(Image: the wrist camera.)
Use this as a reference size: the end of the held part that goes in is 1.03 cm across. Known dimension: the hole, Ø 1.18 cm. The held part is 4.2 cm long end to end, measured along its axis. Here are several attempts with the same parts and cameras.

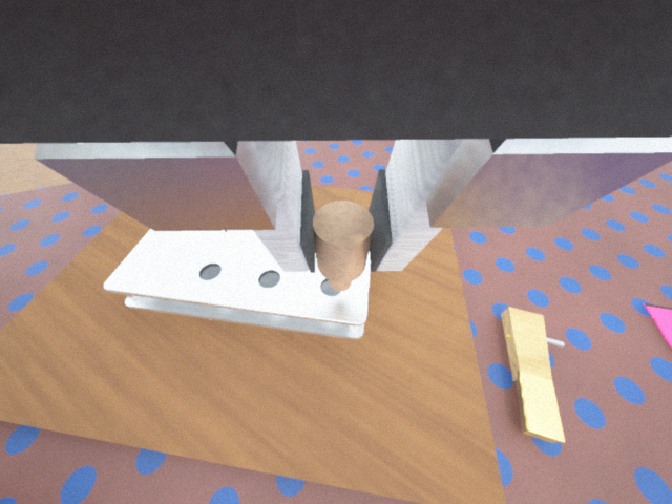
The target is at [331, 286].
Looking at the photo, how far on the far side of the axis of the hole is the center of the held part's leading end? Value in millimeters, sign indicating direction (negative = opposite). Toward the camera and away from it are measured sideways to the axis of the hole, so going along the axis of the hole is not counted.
-4.7

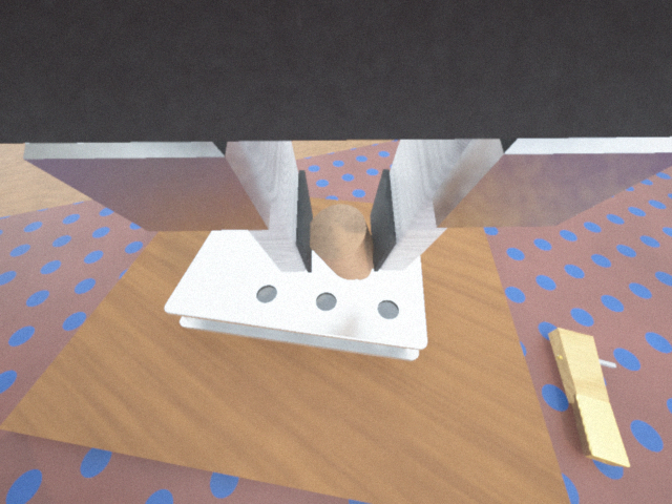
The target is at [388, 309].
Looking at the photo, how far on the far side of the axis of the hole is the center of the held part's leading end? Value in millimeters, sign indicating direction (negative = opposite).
4.0

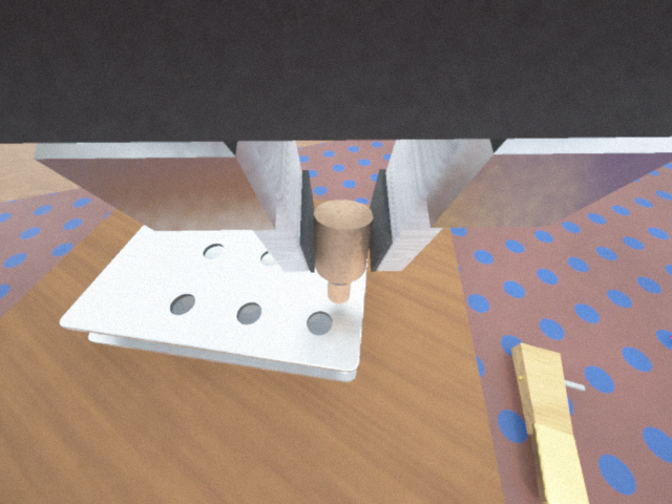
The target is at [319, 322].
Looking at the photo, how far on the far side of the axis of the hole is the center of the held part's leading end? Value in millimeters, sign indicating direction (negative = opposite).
8.3

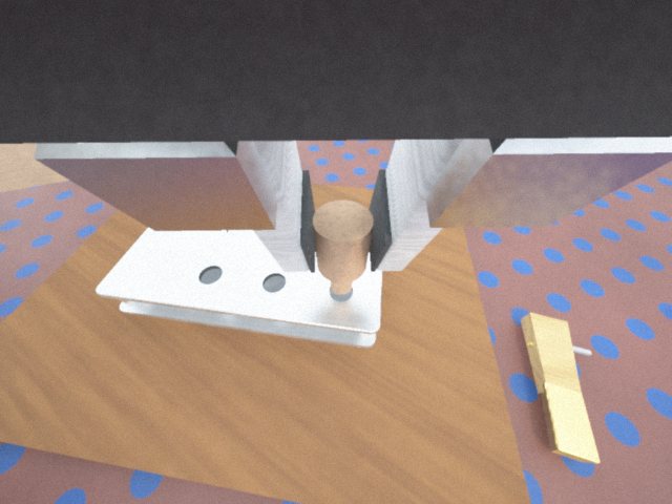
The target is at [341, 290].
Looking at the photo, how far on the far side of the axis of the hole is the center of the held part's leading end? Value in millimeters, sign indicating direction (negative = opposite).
0.0

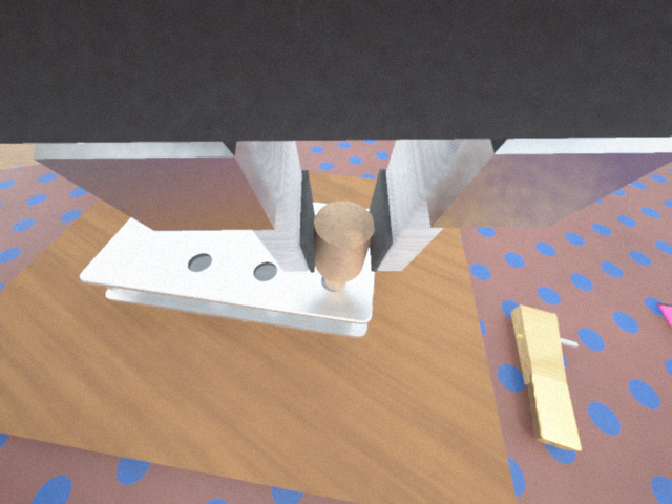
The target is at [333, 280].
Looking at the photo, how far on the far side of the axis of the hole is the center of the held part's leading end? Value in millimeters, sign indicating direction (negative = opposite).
-0.4

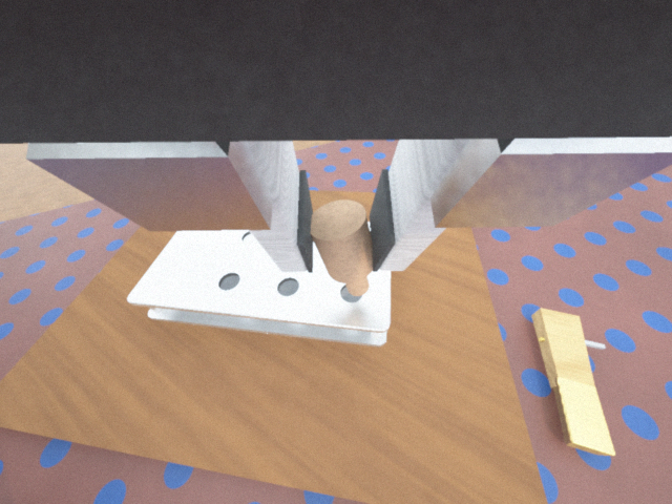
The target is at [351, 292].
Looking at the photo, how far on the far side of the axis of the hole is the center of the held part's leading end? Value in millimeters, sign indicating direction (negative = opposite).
-4.0

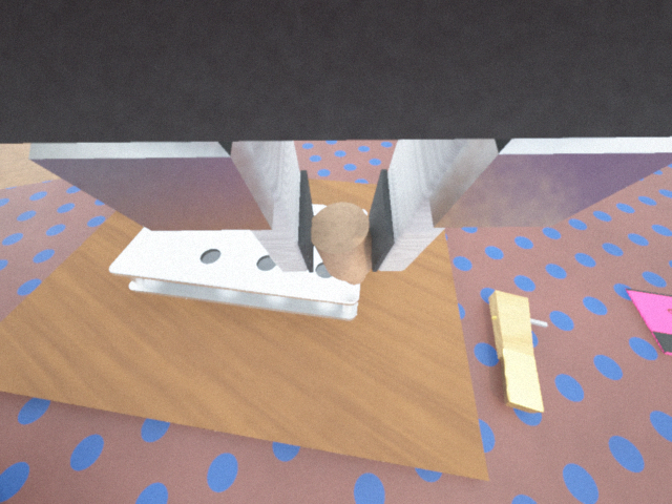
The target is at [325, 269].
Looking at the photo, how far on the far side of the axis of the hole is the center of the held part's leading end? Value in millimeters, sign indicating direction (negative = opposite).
-11.9

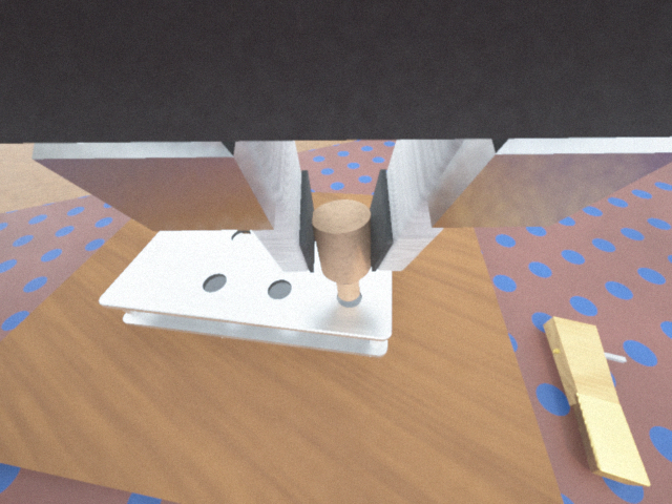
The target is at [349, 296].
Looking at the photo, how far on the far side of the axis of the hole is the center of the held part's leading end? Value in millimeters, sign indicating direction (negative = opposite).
0.5
